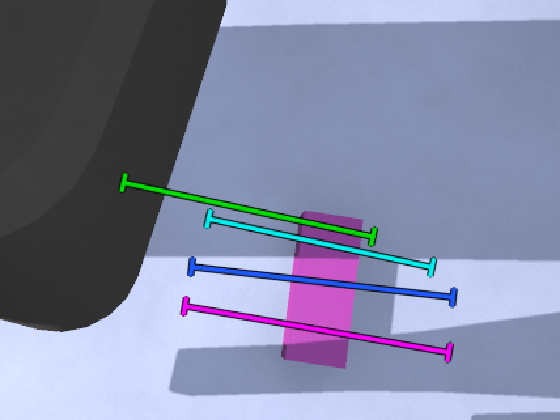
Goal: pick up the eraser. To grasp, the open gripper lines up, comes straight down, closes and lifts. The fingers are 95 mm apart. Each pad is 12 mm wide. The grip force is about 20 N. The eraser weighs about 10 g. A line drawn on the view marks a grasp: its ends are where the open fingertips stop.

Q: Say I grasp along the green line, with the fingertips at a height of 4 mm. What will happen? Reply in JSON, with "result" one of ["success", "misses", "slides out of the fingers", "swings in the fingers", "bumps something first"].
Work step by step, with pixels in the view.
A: Open fingertips: (123, 182) and (372, 236)
Way in: clear.
The fingers overlap it by 7 mm from their tips.
They meet a corner or a slope.
That's too steep for friction to hold.
Answer: {"result": "slides out of the fingers"}
